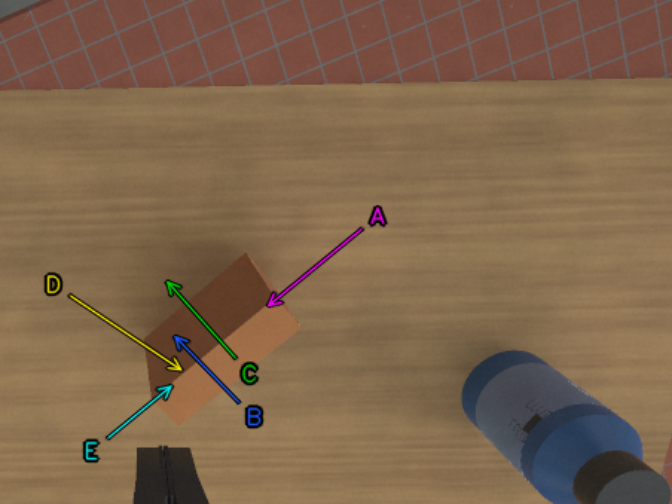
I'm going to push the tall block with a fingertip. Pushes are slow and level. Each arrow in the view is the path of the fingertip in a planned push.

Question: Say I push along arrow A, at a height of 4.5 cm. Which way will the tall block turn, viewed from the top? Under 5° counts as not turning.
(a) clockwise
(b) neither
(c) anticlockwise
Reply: b
